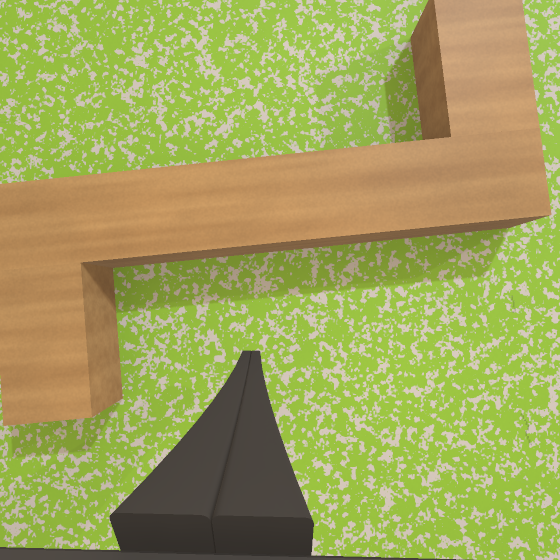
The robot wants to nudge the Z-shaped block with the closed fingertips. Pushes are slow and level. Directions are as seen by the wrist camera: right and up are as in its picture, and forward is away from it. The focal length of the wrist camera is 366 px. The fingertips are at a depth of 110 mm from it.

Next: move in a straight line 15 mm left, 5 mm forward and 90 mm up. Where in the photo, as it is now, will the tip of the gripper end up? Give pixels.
(204, 67)

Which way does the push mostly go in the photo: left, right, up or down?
up

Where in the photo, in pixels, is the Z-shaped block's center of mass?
(267, 208)

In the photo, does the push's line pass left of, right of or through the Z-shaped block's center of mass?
Left of it

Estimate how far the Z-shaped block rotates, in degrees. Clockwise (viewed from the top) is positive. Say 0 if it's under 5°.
33
